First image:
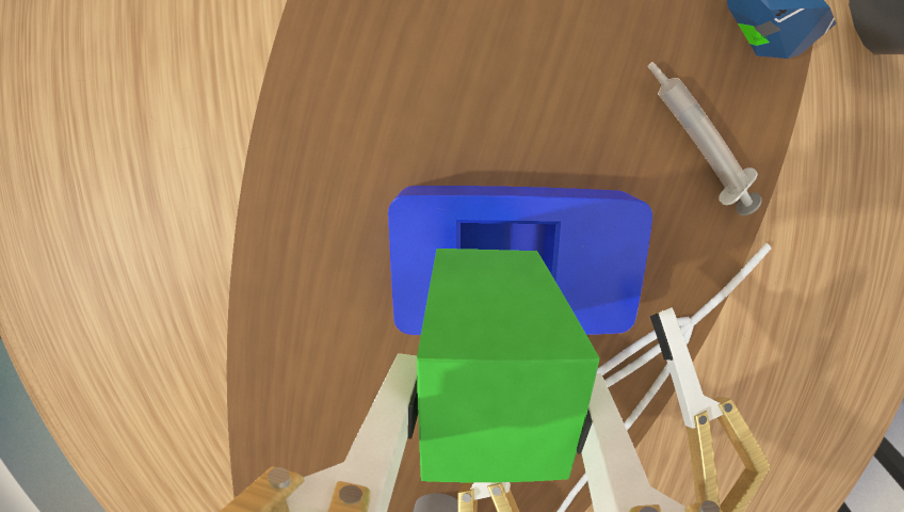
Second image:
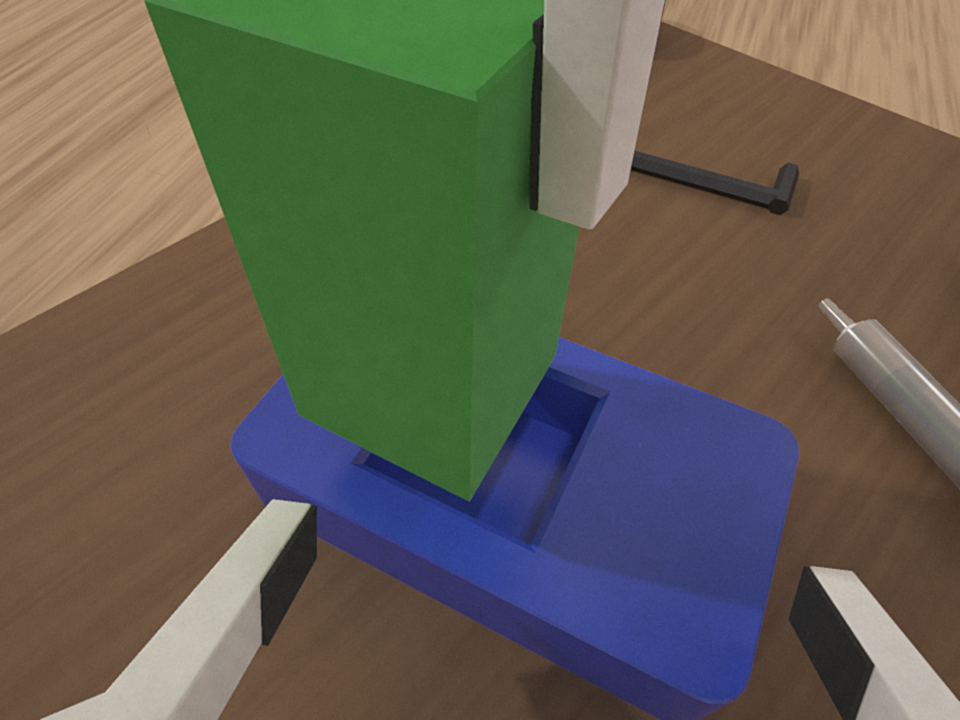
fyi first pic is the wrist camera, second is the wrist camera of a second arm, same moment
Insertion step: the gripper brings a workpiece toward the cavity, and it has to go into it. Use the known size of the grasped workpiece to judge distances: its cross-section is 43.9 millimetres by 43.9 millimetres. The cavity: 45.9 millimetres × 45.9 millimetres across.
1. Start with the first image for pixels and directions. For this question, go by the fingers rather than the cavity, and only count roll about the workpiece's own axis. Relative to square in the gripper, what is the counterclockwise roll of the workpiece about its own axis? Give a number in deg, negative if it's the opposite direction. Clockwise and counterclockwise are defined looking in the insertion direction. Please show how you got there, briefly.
Across its tip, its midline runs from [437, 294] to [531, 296]
Square in the fingers, that would run from [437, 291] to [531, 299]
So it's rolled about 4° counterclockwise
So: 4

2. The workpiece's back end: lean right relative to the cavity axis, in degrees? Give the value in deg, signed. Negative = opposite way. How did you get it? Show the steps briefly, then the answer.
Tip at [484, 295]
50 mm back along its center line: [493, 354]
If it were straight, that would be at [491, 356]
The difference has a component of 2.0 px right
At about 2.94 px/mm, that's 2.0 / 2.94 = 0.7 mm
Its back end leans asin(0.7 / 50) = 1° that way, so its tip points left
So: 1

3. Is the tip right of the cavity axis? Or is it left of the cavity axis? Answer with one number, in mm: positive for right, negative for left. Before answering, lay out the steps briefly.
Tip at [484, 295], cavity at [507, 270]
Gap along the axis ≈ 17.5 mm
Pushed straight in, it lands at [483, 280]
Its miss has a component of 25.5 px left
Scale that way ≈ 2.04 px/mm
Offset = 25.5 / 2.04 = 12.5 mm
So: -12.5

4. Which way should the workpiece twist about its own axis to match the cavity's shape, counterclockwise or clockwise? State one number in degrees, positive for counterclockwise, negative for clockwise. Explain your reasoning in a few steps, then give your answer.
Across its tip, its midline runs from [437, 294] to [531, 296]
Matched to the cavity, that would run from [437, 295] to [531, 295]
So it's rolled about 1° clockwise
So: 1

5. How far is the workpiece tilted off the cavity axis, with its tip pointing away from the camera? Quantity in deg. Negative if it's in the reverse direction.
1

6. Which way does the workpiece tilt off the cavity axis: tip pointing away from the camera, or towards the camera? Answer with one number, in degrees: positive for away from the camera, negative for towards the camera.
1

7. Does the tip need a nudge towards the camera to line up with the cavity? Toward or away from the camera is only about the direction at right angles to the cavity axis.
Yes

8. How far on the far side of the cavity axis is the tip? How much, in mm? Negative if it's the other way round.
3.1

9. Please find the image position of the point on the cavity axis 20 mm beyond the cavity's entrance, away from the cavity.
[511, 286]

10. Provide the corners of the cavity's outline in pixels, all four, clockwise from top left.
[460, 224], [556, 225], [548, 312], [459, 312]

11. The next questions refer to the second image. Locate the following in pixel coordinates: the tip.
[432, 385]

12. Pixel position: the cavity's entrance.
[486, 425]

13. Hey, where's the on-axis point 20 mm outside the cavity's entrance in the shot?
[487, 380]

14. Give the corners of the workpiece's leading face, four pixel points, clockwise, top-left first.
[404, 296], [551, 358], [468, 499], [302, 415]

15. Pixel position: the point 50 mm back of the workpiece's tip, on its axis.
[421, 216]

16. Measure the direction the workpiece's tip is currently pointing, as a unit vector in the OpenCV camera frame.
[-0.02, 0.62, 0.79]

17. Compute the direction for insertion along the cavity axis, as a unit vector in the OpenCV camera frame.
[-0.01, 0.61, 0.79]

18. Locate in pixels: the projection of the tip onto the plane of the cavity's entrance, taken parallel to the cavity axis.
[436, 425]

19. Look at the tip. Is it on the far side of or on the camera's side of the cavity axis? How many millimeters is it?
Far side, 0.8 mm

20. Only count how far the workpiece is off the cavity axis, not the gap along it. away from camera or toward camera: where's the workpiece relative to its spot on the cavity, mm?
away from camera, 0.8 mm
